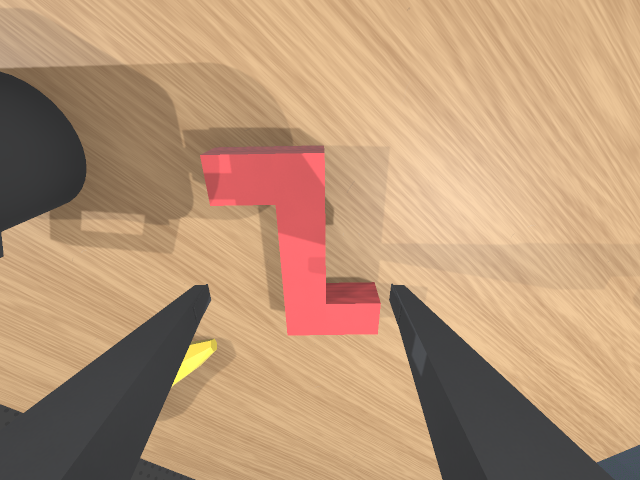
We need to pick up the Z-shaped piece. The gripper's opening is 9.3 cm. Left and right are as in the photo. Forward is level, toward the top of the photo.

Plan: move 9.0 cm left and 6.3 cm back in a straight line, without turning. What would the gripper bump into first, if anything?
Nothing
